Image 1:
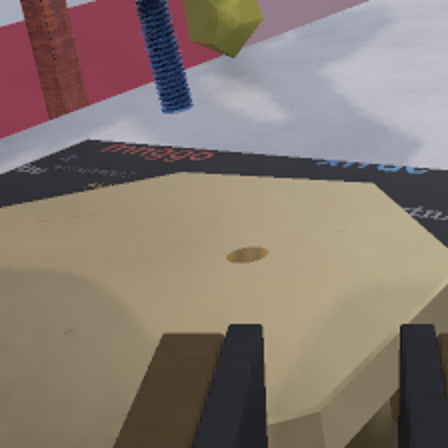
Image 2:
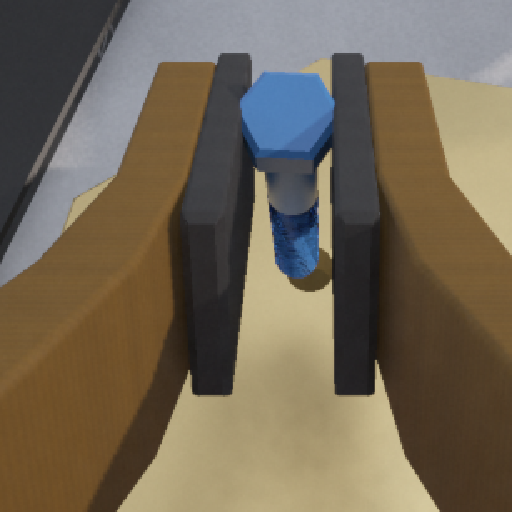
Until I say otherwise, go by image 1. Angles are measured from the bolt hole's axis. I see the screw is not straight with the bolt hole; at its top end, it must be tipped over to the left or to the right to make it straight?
It must be tipped to the right.
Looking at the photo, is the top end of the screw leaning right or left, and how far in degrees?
Left, 3°
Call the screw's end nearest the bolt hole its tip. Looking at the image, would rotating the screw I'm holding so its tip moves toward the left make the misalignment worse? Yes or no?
No
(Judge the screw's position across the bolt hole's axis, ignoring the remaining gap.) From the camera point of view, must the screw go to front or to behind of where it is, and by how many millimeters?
To front, 4 mm
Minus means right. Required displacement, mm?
-5 mm
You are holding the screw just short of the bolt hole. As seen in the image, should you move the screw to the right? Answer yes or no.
Yes
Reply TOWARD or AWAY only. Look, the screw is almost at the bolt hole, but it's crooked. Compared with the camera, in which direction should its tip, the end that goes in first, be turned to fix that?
AWAY
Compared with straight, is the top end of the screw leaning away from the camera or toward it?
Away
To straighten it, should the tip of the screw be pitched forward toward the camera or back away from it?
The tip should be pitched back away from the camera.
